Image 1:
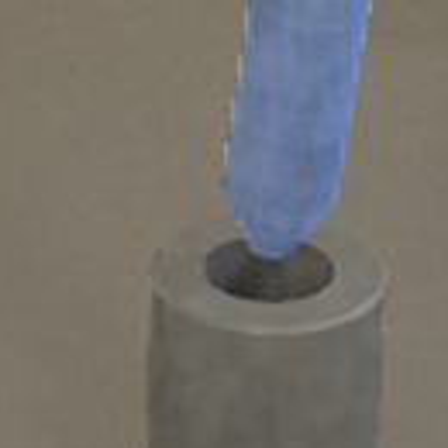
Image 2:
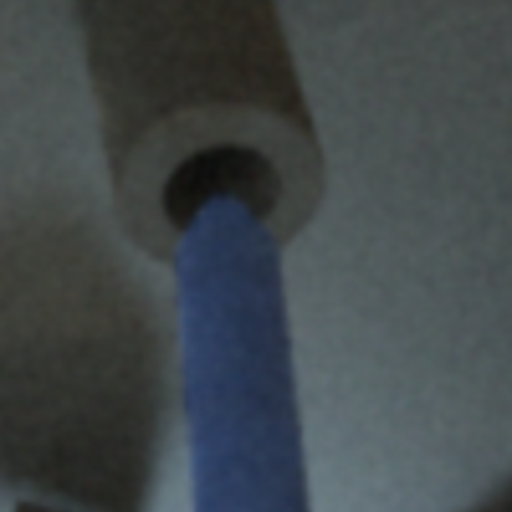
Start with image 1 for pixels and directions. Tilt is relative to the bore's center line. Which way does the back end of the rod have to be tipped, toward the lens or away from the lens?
Away from the lens
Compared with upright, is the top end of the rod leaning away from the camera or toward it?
toward
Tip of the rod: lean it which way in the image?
Right
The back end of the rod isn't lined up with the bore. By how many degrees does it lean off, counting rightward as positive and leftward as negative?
+6°
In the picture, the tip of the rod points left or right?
left
